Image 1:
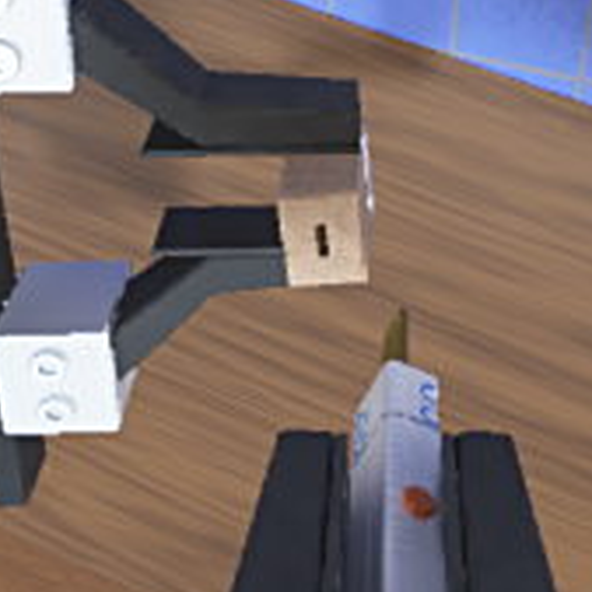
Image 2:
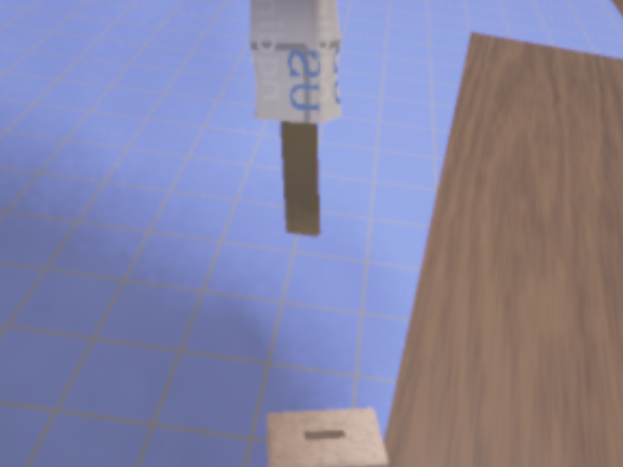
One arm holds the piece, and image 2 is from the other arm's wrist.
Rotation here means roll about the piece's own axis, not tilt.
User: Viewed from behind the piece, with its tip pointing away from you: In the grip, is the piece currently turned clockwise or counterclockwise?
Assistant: Clockwise
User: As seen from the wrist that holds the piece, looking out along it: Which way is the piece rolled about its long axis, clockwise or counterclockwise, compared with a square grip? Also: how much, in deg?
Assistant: 26° clockwise
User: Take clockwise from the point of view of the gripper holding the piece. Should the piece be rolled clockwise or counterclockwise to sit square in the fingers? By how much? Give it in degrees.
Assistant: 26° counterclockwise
